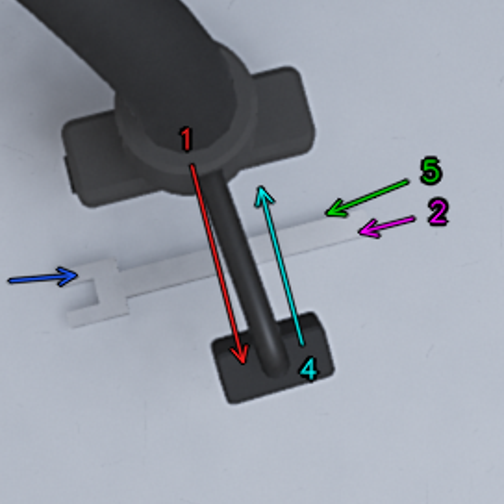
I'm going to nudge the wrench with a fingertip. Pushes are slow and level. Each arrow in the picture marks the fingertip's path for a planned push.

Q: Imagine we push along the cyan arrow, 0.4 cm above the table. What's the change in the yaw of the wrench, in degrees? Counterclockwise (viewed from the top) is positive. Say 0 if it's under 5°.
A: 31
